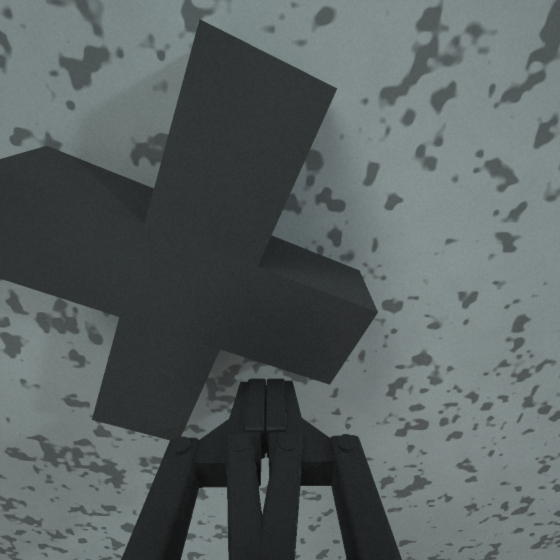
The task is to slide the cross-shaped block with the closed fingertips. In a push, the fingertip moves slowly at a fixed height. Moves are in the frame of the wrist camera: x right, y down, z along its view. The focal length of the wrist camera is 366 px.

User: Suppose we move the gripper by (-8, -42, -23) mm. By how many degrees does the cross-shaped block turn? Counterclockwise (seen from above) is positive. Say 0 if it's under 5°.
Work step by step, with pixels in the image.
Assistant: The push goes from (266, 392) to (233, 261).
In the image, it goes mostly up.
The center of mass is at (195, 271).
The push's line passes right of the center of mass.
Pushing up, right of the center of mass, turns it counterclockwise.
Answer: 19

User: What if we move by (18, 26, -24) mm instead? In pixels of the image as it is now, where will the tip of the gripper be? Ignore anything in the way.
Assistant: (331, 522)

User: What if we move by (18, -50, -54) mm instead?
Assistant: (355, 202)

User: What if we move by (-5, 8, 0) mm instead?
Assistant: (251, 417)

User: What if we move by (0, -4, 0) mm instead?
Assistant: (266, 380)

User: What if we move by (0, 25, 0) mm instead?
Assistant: (266, 469)
